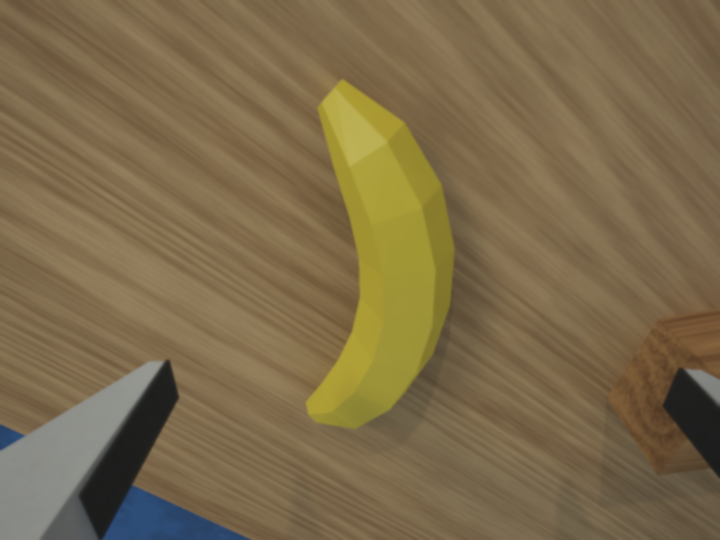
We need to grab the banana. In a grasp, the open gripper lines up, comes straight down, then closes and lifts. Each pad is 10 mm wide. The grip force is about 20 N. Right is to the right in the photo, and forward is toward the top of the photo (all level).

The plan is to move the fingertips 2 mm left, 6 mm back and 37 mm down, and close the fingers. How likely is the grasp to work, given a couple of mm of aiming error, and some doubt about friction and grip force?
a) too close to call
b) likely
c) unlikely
a

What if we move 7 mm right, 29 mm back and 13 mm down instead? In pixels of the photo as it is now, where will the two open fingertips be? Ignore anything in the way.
(244, 432) and (632, 440)

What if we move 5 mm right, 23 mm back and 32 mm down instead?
(251, 364) and (593, 370)

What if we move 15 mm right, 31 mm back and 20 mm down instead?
(280, 417) and (645, 424)

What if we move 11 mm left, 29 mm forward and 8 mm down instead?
(104, 234) and (635, 238)

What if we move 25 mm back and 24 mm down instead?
(227, 387) and (586, 393)

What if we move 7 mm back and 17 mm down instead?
(208, 353) and (616, 359)

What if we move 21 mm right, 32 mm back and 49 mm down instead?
(312, 352) and (611, 357)
